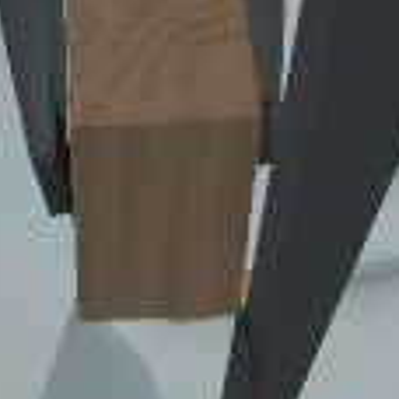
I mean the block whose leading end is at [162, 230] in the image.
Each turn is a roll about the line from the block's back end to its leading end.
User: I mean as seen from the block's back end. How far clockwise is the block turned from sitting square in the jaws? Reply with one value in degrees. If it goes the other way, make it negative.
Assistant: -12.7
